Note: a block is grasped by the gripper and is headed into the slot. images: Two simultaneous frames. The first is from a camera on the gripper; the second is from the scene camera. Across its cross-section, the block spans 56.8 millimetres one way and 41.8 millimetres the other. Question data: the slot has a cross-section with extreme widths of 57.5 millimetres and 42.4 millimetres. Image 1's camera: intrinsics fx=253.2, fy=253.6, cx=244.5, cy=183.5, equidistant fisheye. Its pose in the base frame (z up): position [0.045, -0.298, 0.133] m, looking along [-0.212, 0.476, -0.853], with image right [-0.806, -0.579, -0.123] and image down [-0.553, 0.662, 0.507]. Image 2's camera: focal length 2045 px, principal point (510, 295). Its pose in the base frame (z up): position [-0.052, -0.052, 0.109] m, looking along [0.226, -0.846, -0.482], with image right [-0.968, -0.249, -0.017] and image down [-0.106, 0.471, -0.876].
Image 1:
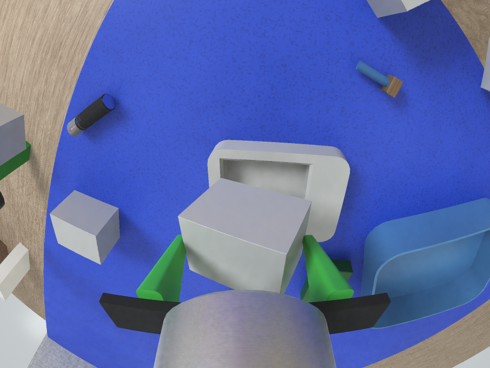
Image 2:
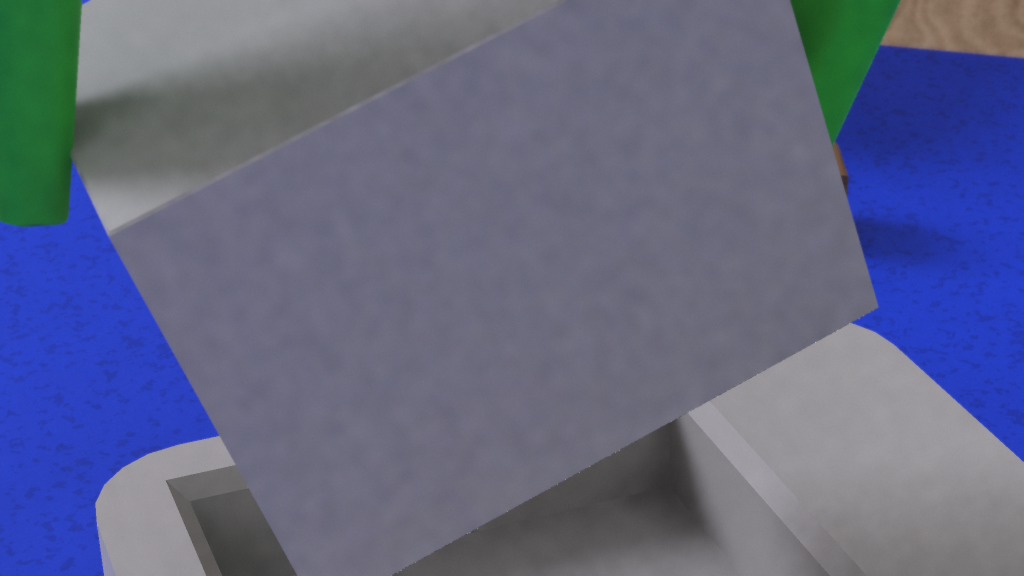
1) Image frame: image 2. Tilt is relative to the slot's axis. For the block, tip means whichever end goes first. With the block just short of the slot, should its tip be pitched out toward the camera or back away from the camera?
Out toward the camera
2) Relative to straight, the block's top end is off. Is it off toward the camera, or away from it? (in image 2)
toward
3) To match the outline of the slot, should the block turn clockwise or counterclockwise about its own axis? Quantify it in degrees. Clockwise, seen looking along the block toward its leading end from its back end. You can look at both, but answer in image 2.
0 deg
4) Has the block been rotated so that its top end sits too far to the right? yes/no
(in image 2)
no
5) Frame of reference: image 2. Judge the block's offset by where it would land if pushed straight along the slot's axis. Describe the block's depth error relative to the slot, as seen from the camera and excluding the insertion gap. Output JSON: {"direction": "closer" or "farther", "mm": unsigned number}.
{"direction": "closer", "mm": 3}
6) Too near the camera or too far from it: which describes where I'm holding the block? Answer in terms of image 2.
Too near the camera.
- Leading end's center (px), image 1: (262, 217)
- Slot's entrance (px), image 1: (264, 191)
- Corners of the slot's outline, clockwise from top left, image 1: (222, 161), (310, 166), (302, 218), (224, 212)
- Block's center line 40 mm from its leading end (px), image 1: (231, 261)
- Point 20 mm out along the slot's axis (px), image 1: (262, 208)
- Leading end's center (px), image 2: (518, 347)
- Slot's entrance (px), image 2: (506, 532)
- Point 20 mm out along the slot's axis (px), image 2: (502, 367)
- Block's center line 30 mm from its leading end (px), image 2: (410, 94)
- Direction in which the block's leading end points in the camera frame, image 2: [0.32, 0.76, 0.57]
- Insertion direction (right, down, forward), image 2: [0.02, 0.88, 0.48]
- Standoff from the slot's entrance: 2.4 cm
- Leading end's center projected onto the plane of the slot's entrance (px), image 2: (522, 551)
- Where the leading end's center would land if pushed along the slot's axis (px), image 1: (264, 195)
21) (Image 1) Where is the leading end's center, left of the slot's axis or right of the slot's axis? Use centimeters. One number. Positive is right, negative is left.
0.0
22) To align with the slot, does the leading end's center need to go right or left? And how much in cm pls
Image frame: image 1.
0.0 cm
